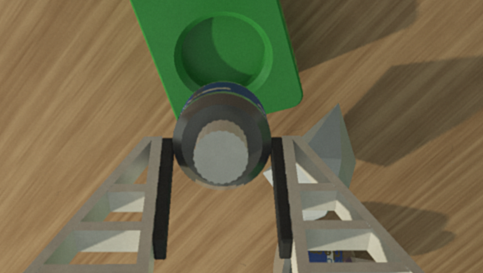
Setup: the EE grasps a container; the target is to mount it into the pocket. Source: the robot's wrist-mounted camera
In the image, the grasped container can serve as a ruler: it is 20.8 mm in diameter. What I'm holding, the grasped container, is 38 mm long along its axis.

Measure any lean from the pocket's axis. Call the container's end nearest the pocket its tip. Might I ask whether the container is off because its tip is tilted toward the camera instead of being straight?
No
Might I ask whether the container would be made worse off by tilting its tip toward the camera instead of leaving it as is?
No
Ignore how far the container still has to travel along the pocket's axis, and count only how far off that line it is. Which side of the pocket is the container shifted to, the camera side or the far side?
The far side, 2.3 mm.
